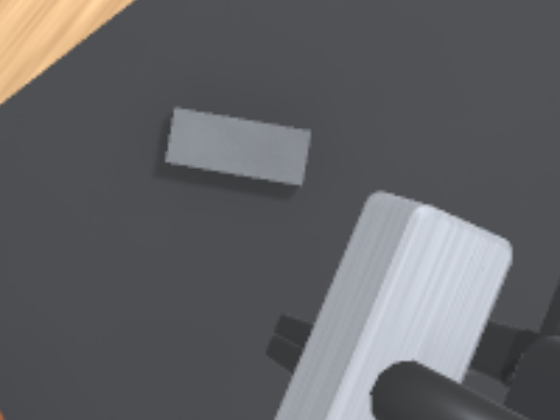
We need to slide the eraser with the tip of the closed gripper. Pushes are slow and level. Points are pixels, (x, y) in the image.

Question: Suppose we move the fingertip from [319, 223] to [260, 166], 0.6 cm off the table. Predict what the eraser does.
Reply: It slides, and turns counterclockwise by about 25° (seen from above).
